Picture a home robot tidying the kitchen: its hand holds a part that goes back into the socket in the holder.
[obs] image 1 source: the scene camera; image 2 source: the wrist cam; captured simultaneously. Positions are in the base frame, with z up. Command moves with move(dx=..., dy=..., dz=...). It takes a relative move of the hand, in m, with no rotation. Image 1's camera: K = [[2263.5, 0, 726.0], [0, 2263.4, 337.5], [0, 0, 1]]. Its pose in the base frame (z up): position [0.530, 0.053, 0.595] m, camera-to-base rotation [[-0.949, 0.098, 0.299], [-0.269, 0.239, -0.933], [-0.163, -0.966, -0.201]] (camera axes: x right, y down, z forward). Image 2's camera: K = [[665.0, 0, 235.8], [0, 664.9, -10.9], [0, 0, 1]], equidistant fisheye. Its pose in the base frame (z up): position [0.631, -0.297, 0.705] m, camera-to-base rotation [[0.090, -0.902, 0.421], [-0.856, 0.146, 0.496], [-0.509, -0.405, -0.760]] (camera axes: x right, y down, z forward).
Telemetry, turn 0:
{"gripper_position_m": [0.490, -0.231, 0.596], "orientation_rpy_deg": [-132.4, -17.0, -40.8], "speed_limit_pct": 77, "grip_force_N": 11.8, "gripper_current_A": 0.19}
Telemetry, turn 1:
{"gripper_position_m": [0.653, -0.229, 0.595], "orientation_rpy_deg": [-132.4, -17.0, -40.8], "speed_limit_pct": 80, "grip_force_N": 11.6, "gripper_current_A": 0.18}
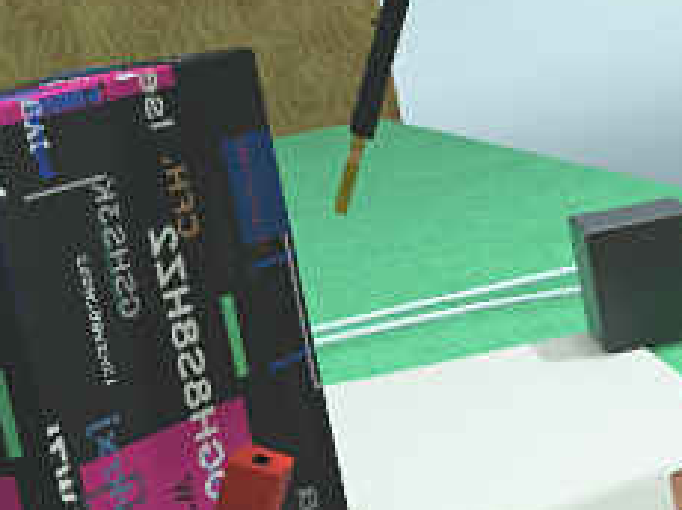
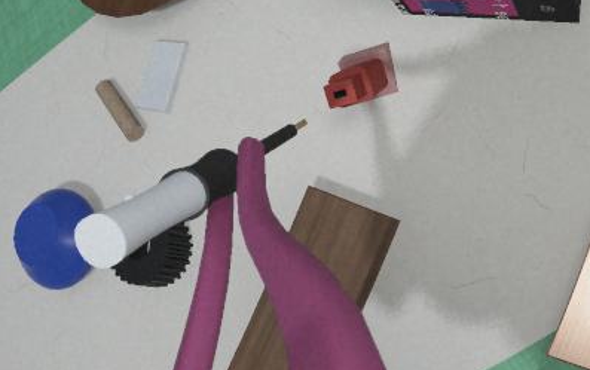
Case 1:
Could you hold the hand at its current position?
move(dx=0.000, dy=0.000, dz=0.000)

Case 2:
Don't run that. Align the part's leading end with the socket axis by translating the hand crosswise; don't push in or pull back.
move(dx=0.001, dy=0.000, dz=0.001)

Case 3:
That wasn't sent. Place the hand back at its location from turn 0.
move(dx=-0.163, dy=-0.002, dz=0.001)
